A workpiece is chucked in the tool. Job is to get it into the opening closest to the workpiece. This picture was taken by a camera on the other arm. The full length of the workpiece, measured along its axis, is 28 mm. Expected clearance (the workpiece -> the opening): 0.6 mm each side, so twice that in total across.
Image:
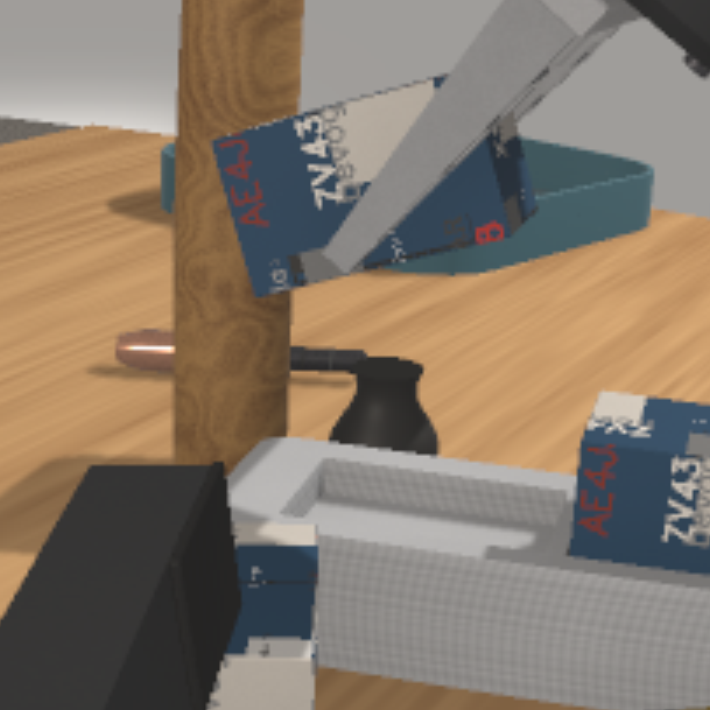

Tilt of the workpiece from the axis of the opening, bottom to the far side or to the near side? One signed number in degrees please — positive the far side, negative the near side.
-7
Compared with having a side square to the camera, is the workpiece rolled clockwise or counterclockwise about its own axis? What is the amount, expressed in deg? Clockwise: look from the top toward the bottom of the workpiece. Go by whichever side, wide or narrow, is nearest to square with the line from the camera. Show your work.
Across its bottom, its midline runs from x=280, y=282 to x=525, y=223
Square to the camera, that would run from x=273, y=288 to x=527, y=218
So it's rolled about 17° clockwise
So: clockwise, 17°
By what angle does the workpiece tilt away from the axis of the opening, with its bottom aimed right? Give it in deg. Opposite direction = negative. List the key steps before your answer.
Bottom at x=400, y=253
20 mm back along its center line: x=370, y=142
If it were straight, that would be at x=407, y=140
The difference has a component of 37.0 px left
At about 5.81 px/mm, that's 37.0 / 5.81 = 6.4 mm
Its top leans asin(6.4 / 20) = 19° that way, so its bottom points right
So: 19
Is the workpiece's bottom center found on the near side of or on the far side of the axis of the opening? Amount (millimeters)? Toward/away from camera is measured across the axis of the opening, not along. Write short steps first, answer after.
Bottom at x=400, y=253, opening at x=428, y=502
Gap along the axis ≈ 43.5 mm
Pushed straight in, it lands at x=388, y=483
Its miss has a component of 17.0 px to the far side
Scale that way ≈ 2.16 px/mm
Offset = 17.0 / 2.16 = 7.9 mm
So: far side, 7.9 mm
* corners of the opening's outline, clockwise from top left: x=324, y=457, x=569, y=491, x=545, y=553, x=278, y=514
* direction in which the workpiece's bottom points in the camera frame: [0.24, 0.93, 0.26]
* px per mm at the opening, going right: 5.6
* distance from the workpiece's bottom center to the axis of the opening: 10.8 mm
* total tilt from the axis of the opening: 20°
